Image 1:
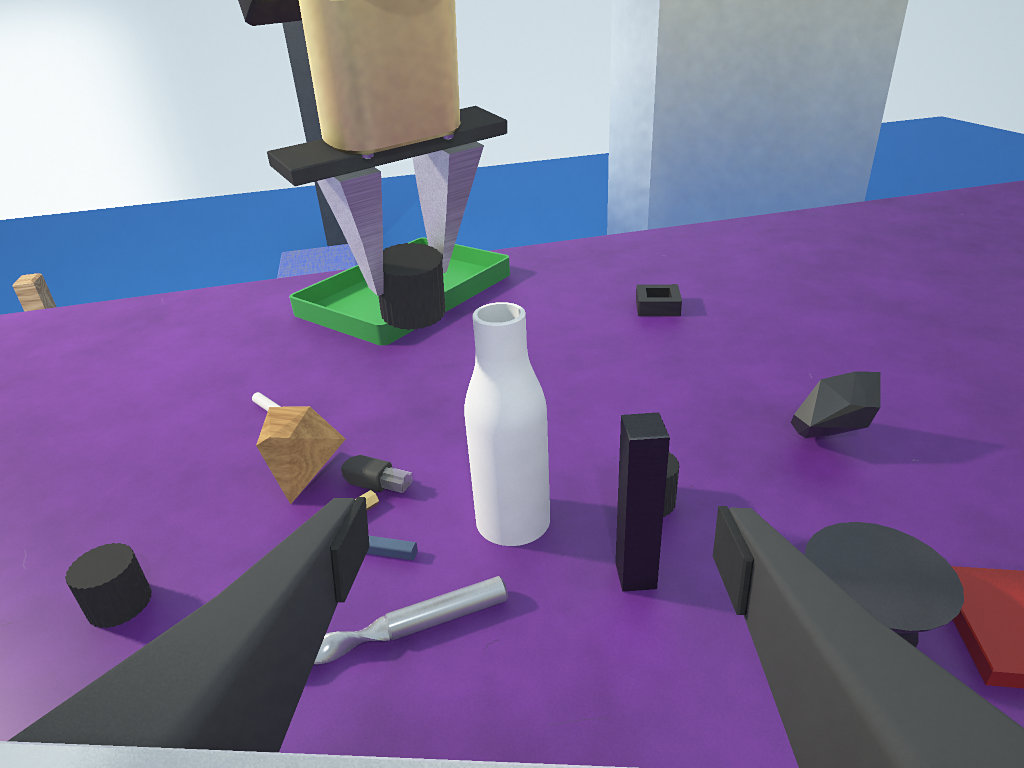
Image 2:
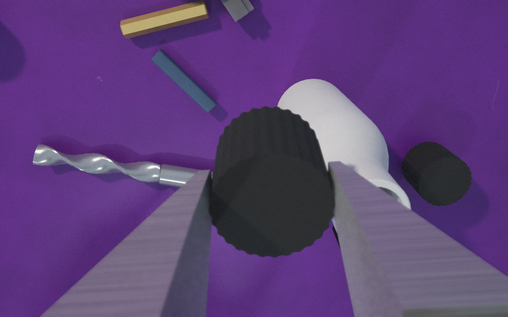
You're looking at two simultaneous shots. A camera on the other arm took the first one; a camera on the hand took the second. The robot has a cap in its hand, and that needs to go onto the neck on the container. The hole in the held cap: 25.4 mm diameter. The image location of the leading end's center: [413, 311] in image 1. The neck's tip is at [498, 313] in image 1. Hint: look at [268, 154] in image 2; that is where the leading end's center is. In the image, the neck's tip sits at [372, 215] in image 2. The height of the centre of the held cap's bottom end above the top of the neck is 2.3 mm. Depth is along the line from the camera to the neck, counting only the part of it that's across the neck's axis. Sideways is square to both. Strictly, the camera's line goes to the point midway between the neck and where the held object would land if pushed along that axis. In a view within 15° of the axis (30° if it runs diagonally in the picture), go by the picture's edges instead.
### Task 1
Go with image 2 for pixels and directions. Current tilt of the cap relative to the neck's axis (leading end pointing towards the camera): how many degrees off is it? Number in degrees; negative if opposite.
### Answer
7.2

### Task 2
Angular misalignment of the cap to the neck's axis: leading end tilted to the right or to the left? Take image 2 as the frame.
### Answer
right

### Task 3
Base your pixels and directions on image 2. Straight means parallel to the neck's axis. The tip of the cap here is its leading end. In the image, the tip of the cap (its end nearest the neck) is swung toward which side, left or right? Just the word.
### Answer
right
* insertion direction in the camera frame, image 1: [0.05, 0.85, 0.52]

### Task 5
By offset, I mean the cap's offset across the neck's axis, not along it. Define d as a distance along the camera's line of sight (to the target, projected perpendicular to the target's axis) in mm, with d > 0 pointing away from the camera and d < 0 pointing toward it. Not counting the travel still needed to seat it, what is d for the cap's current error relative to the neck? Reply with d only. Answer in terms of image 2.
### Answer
-32.6

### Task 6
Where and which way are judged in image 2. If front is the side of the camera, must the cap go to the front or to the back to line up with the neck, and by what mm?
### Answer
To the back, 32.6 mm.
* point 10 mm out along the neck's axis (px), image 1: [497, 292]
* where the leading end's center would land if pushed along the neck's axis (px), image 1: [414, 316]
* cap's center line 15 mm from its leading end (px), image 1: [410, 282]
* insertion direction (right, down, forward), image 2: [-0.03, -0.34, 0.94]
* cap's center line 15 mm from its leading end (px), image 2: [270, 181]
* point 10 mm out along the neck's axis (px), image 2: [382, 232]
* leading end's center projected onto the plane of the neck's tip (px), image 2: [267, 151]

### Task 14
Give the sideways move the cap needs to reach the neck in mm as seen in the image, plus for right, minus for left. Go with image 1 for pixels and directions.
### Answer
+38.4 mm
